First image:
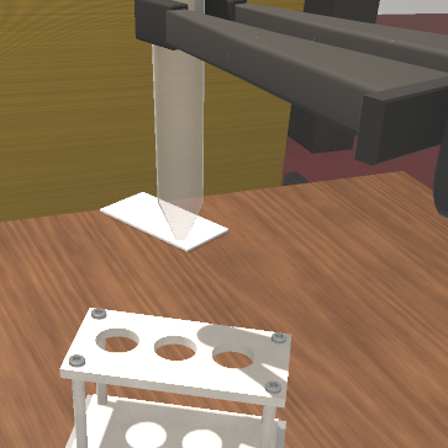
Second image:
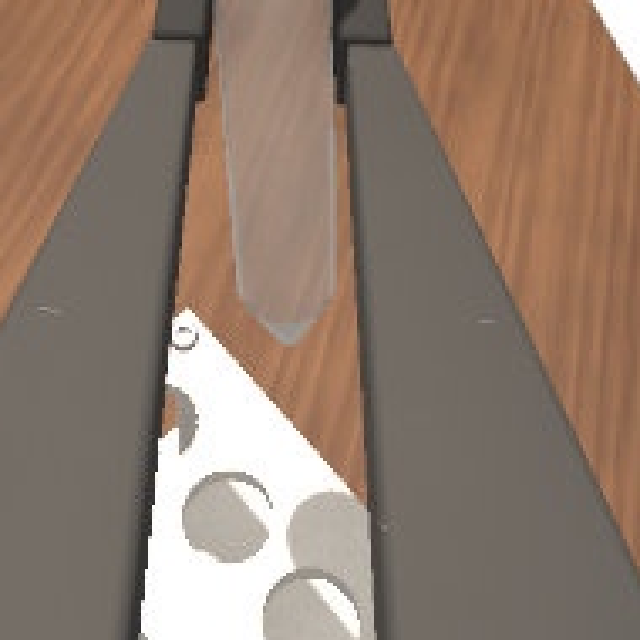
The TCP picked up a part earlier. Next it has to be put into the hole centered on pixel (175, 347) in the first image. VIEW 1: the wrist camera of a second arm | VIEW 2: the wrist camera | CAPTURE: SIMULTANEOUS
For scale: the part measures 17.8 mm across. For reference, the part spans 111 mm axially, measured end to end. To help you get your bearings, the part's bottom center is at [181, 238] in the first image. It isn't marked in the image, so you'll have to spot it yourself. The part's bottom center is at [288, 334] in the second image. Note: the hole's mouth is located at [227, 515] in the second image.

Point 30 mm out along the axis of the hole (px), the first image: [177, 286]
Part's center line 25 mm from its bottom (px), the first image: [180, 179]
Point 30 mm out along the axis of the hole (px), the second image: [226, 434]
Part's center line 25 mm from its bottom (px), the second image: [284, 248]
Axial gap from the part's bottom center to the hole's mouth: 42.7 mm
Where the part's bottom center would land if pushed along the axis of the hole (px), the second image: [283, 455]
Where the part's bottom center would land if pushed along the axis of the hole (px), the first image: [177, 326]
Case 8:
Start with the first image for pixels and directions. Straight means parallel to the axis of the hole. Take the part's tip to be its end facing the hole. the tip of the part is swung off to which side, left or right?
right
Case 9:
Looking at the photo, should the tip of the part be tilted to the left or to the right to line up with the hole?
To the left.
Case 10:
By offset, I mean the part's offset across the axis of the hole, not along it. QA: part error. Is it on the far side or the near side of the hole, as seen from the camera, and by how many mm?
Far side, 16.6 mm
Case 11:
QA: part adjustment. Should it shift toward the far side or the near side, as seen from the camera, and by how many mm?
Near side, 16.6 mm
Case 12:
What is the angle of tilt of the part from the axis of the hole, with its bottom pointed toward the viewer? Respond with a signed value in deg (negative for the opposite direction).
-1.2
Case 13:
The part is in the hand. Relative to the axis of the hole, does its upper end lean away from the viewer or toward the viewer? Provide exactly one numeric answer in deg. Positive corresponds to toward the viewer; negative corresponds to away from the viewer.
1.2
